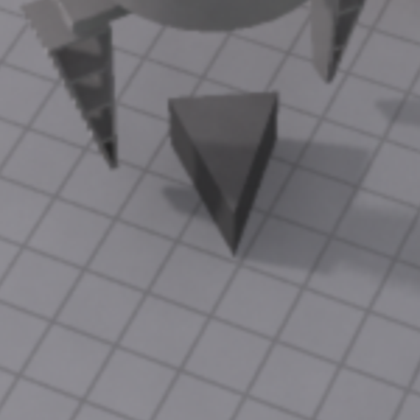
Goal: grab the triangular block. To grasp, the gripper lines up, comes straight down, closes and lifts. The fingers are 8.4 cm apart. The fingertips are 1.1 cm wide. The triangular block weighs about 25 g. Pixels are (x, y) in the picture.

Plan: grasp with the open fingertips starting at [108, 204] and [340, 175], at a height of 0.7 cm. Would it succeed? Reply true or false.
true
